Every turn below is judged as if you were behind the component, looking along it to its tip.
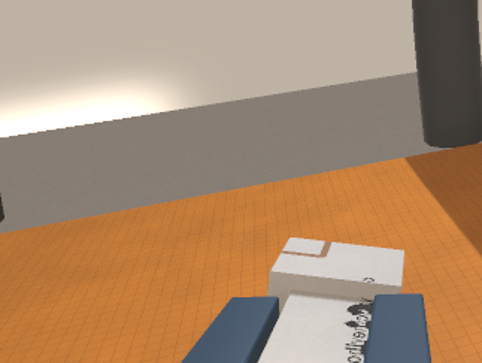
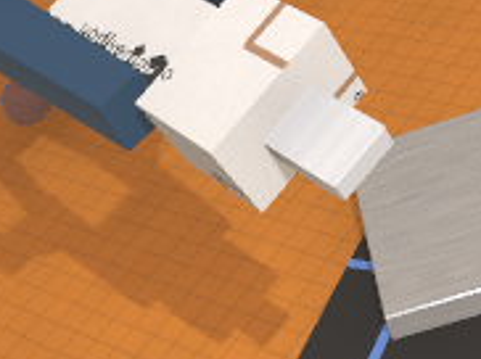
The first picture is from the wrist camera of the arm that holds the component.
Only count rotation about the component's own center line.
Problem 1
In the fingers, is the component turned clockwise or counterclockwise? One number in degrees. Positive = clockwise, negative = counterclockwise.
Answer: 8
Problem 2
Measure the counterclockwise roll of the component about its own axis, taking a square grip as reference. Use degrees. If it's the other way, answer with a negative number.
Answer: -8
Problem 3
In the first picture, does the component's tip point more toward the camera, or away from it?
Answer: away
